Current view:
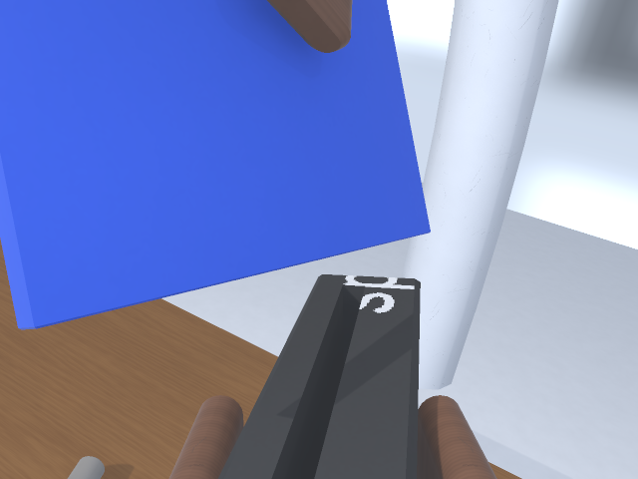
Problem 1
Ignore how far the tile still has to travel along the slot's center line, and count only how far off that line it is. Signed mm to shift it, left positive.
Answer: -3.7 mm
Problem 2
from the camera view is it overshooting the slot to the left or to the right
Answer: to the left
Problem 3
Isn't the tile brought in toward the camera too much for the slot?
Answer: No
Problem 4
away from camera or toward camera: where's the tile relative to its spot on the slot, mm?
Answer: away from camera, 3.1 mm
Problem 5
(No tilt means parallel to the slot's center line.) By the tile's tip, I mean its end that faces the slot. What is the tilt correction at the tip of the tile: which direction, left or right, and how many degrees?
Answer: Left, 9°
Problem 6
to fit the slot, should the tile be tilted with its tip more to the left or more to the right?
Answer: left
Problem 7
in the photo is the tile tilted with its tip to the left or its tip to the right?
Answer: right
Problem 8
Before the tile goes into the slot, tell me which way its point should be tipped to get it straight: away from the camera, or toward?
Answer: Away
